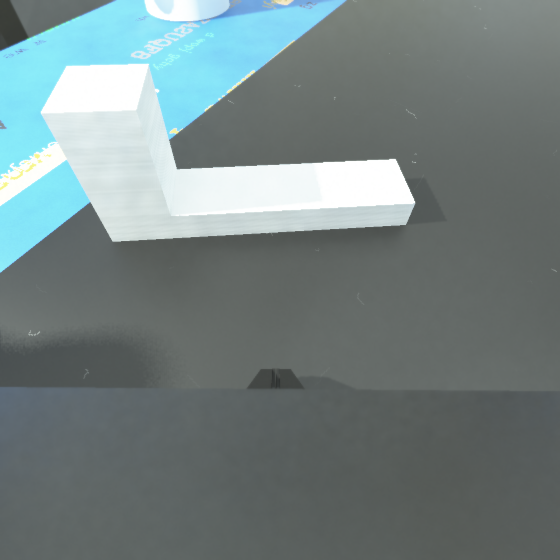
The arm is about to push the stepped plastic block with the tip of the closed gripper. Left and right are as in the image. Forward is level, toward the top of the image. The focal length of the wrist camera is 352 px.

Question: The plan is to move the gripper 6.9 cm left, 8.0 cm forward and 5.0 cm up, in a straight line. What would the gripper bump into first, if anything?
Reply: The stepped plastic block

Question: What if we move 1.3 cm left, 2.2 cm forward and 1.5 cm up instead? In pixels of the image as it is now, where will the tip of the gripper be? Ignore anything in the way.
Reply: [239, 294]

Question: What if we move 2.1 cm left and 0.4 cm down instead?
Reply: [214, 377]
